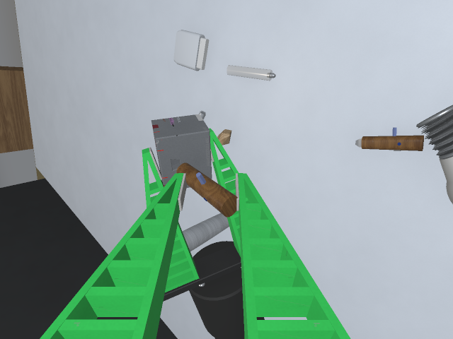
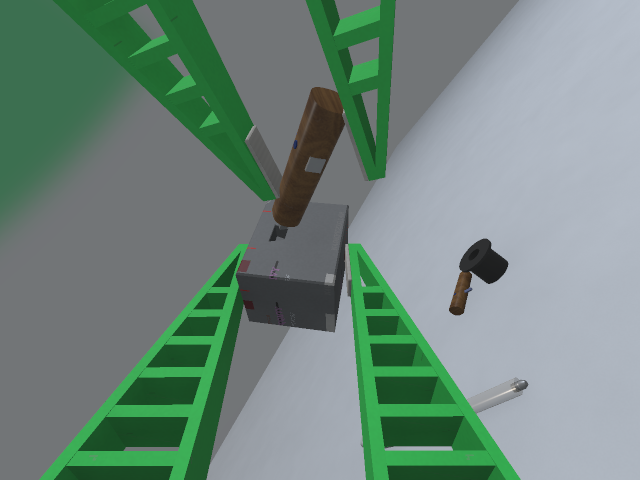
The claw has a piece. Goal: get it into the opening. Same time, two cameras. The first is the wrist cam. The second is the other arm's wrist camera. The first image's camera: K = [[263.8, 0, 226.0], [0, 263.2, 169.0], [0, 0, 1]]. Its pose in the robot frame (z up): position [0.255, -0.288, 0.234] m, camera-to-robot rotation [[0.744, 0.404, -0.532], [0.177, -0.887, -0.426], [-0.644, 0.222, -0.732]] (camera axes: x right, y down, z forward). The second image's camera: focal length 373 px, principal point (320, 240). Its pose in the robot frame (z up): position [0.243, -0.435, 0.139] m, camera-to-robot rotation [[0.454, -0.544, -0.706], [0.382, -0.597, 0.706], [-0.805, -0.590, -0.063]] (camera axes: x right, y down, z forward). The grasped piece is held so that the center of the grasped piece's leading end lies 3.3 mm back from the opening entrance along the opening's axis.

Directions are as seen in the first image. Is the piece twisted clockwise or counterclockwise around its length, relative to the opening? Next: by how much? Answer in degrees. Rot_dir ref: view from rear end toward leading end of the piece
counterclockwise, 23°

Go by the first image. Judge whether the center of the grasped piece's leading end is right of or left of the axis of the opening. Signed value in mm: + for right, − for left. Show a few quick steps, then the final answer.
Leading end at (179, 167), opening at (175, 164)
Gap along the axis ≈ 3.3 mm
Pushed straight in, it lands at (178, 164)
Its miss has a component of 2.2 px right
Scale that way ≈ 1.8 px/mm
Offset = 2.2 / 1.8 = 1.2 mm
Answer: +1.2

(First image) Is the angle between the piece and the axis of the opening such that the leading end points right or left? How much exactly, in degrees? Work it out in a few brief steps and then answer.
Leading end at (179, 167)
30 mm back along its center line: (211, 192)
If it were straight, that would be at (190, 201)
The difference has a component of 23.6 px right
At about 2.13 px/mm, that's 23.6 / 2.13 = 11.1 mm
Its rear end leans asin(11.1 / 30) = 22° that way, so its leading end points left
Answer: left, 22°

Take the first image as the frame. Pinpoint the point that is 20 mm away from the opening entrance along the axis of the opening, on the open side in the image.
(182, 184)

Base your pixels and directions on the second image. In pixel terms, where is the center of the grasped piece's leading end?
(281, 226)

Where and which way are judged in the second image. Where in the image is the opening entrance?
(279, 233)

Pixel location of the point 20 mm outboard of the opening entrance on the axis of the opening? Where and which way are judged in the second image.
(271, 182)

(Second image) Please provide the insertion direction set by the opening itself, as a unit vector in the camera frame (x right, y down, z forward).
[0.03, 0.71, 0.70]

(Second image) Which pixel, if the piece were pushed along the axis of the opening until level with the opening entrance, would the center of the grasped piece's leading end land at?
(282, 234)

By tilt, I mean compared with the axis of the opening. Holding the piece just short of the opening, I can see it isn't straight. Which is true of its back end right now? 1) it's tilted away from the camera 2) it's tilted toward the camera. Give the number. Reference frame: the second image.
2

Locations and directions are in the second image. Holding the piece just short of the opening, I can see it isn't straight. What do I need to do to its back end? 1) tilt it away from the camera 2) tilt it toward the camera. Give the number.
1
